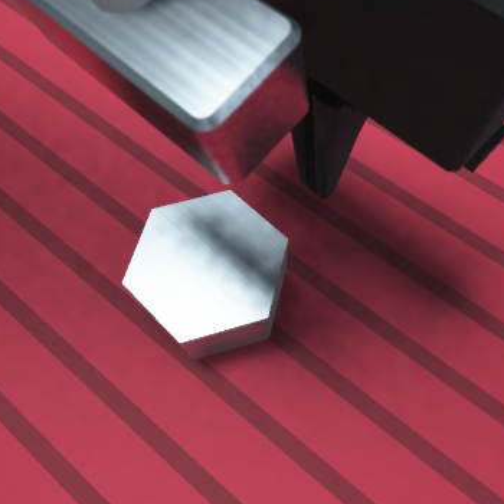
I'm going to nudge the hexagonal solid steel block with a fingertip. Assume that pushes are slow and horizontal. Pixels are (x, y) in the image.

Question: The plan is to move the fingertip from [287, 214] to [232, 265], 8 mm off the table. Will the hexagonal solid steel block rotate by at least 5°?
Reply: No.
